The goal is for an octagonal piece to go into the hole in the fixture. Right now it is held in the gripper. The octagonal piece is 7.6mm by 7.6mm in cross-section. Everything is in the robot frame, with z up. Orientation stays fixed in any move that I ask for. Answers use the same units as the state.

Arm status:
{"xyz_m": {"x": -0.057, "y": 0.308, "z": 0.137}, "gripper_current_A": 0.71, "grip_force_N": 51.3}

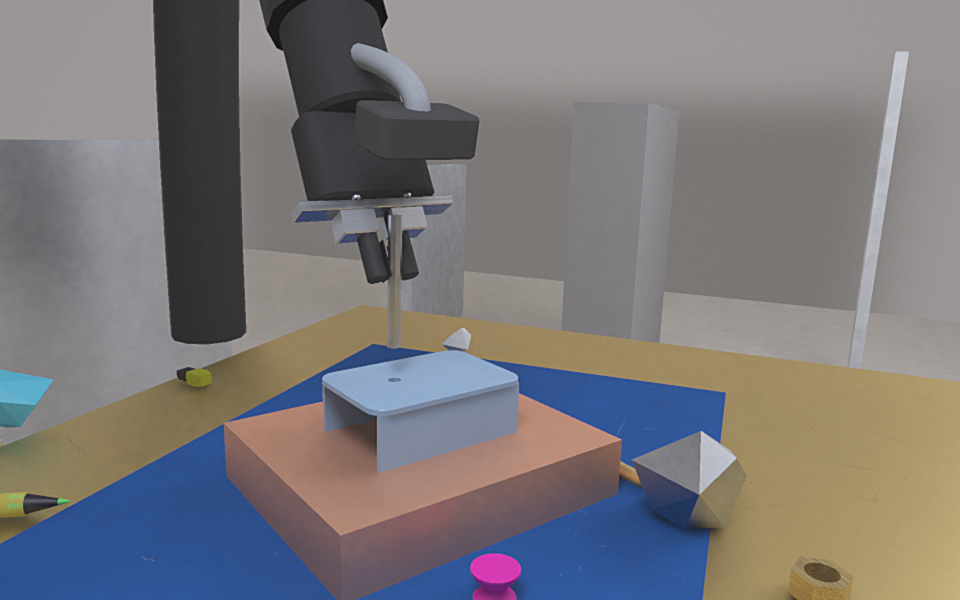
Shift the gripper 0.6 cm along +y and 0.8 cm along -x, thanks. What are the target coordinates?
{"x": -0.065, "y": 0.314, "z": 0.137}
